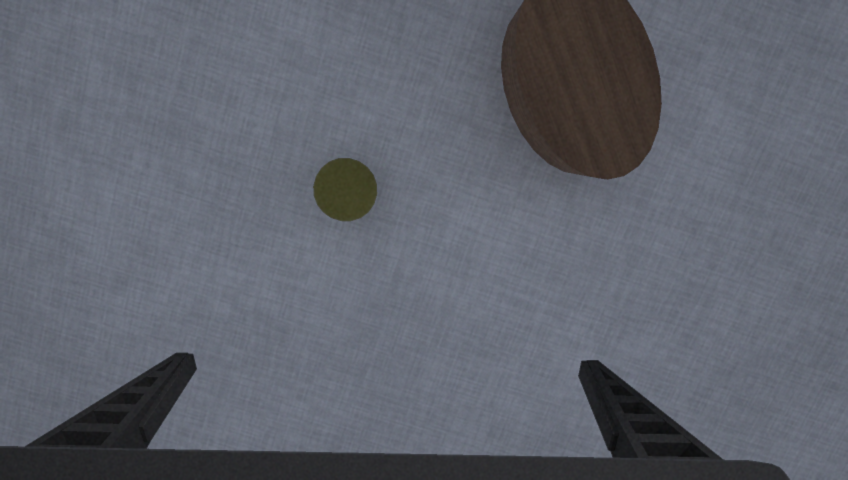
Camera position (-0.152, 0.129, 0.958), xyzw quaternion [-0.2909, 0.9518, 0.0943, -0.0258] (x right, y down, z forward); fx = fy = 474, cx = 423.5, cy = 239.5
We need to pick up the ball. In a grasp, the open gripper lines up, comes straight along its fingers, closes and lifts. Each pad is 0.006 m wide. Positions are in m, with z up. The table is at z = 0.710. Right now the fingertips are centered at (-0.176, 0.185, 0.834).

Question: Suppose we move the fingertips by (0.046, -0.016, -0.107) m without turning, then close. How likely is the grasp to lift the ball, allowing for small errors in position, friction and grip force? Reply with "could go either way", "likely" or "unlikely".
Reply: likely

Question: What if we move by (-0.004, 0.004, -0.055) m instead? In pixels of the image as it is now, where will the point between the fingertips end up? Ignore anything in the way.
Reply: (400, 313)

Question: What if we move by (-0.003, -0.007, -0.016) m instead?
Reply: (412, 329)

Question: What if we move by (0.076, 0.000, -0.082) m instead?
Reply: (257, 187)

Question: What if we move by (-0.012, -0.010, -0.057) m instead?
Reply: (437, 296)
